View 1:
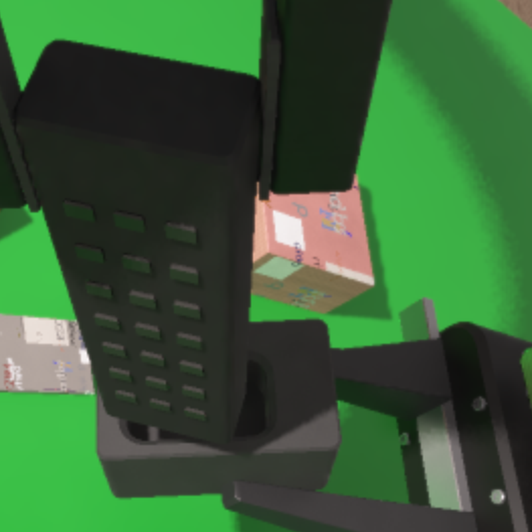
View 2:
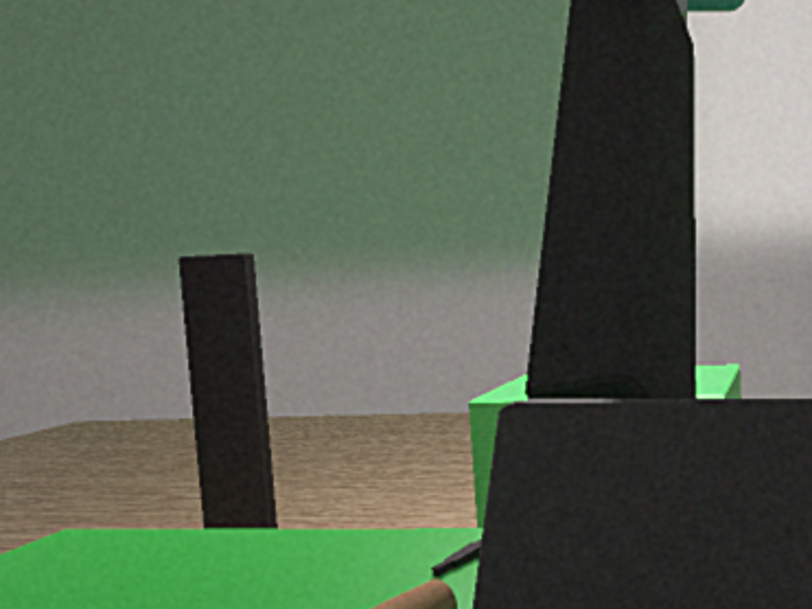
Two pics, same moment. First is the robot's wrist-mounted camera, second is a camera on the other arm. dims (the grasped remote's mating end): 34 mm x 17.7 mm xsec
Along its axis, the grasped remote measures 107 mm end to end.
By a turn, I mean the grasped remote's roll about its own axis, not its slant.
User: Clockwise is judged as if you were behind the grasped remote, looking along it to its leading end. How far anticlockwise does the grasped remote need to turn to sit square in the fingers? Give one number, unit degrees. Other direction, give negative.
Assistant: +18.0
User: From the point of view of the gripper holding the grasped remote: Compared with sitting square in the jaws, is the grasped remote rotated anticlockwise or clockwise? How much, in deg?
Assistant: 18.0° clockwise
